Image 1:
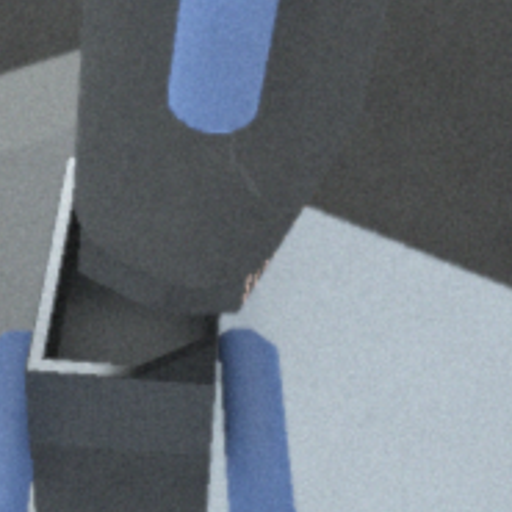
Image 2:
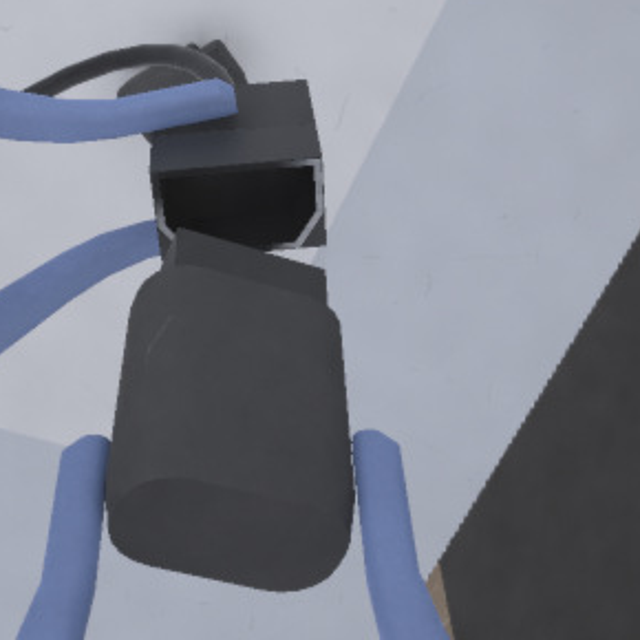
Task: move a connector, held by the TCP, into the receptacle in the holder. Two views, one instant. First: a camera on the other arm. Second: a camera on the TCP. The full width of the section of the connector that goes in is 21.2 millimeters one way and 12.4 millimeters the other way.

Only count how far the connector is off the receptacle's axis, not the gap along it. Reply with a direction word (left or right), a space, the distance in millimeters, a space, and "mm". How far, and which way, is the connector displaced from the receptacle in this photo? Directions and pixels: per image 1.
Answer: right 6 mm
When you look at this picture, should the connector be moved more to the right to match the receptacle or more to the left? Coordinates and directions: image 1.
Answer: left
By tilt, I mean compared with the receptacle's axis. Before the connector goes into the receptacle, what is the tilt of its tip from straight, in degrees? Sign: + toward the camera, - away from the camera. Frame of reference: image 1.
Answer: -4°
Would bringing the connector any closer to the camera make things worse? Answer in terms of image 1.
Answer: Yes
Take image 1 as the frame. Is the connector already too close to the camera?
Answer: Yes
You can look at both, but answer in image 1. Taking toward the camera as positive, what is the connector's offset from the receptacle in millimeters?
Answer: 2 mm
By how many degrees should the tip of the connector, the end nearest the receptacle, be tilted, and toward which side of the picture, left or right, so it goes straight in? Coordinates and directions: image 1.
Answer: 4° to the right
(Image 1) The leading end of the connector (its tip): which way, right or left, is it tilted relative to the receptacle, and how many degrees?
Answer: Left, 4°
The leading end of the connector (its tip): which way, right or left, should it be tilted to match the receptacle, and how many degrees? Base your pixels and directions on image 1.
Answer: Right, 4°
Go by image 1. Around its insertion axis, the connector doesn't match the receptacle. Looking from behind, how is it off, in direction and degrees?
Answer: Clockwise by 24°
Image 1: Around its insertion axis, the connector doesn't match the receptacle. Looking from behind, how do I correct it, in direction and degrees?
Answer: Counter-clockwise by 24°
